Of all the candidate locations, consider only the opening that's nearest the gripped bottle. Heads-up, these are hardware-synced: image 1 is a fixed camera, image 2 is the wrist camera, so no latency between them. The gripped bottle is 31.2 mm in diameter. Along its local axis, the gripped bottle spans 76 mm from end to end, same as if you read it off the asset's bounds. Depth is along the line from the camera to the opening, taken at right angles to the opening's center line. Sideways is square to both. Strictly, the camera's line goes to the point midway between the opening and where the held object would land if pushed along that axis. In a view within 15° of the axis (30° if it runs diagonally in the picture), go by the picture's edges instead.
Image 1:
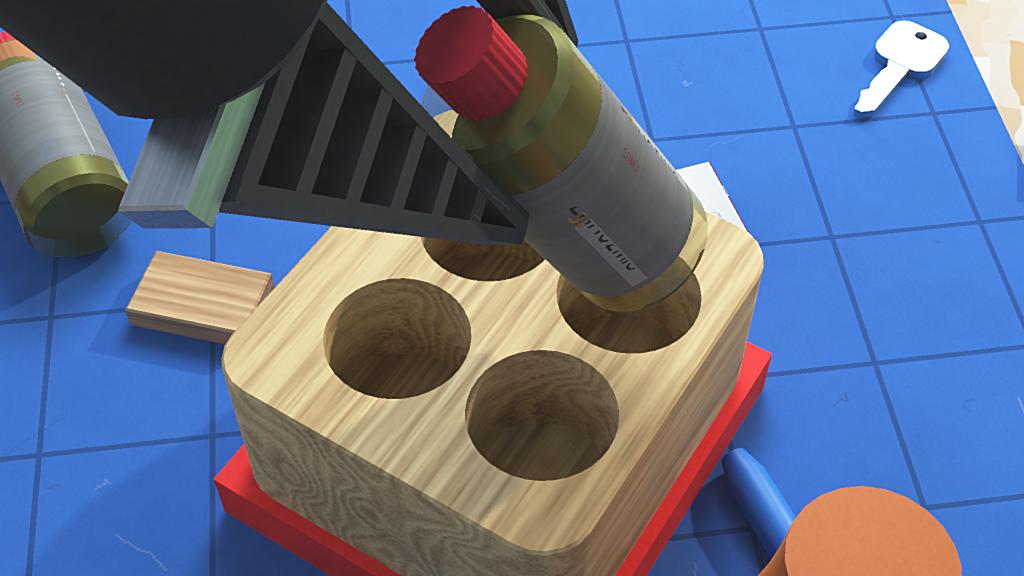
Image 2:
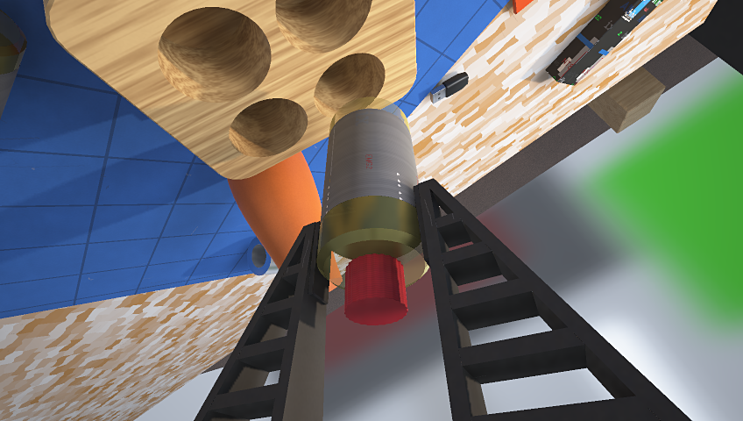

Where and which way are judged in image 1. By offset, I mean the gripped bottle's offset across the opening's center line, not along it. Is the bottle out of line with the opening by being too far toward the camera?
Yes
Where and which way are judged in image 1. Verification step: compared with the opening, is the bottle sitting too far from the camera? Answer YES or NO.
NO
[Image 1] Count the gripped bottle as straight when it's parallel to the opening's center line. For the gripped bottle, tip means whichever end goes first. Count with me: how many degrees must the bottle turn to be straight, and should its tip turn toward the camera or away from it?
12 degrees, toward the camera.
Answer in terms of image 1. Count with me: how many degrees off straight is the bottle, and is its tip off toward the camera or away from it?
12 degrees, away from the camera.
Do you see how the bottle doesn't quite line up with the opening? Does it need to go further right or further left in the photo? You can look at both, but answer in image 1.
It needs to go further left.
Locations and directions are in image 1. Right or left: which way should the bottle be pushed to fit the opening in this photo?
It should be pushed to the left.
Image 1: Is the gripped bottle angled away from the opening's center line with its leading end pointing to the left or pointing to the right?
right
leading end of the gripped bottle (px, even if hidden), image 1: [642, 248]
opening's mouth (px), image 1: [628, 294]
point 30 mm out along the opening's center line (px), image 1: [637, 205]
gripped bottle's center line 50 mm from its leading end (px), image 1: [526, 123]
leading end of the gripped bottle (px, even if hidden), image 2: [369, 130]
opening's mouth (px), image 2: [350, 88]
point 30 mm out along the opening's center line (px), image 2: [384, 141]
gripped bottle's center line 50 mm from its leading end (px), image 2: [373, 229]
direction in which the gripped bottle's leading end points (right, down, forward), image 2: [-0.03, -0.75, 0.67]
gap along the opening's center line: 20.3 mm
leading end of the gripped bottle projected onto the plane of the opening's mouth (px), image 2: [347, 95]
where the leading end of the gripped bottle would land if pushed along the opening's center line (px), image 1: [635, 306]
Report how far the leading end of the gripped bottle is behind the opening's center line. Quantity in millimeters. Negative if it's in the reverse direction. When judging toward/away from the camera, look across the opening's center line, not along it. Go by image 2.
2.5
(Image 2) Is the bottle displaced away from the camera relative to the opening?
Yes
